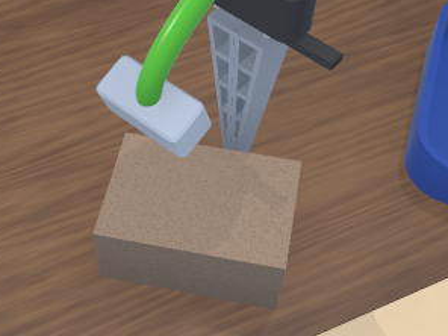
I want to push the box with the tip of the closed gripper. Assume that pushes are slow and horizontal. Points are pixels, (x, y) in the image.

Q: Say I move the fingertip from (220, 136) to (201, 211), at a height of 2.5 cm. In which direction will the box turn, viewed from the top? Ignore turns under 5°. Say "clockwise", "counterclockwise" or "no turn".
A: no turn
